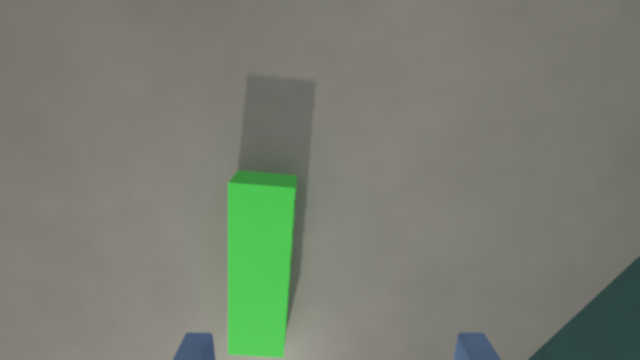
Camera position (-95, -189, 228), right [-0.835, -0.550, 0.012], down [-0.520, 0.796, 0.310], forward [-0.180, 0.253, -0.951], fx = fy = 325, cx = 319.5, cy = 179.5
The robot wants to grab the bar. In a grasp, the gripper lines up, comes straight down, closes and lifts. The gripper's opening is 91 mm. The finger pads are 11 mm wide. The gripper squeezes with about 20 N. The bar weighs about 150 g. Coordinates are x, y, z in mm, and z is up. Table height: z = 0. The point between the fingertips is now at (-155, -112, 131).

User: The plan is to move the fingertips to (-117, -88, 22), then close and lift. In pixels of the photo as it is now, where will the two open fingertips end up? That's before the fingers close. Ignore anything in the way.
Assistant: (196, 220) and (327, 221)

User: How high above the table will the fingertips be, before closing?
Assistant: 22 mm

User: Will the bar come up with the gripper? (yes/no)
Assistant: yes

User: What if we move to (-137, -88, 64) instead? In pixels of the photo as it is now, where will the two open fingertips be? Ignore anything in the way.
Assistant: (201, 269) and (358, 269)

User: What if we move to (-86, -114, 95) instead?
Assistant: (102, 211) and (308, 212)

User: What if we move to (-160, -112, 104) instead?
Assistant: (240, 305) and (439, 305)

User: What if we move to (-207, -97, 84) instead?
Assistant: (311, 337) and (474, 337)
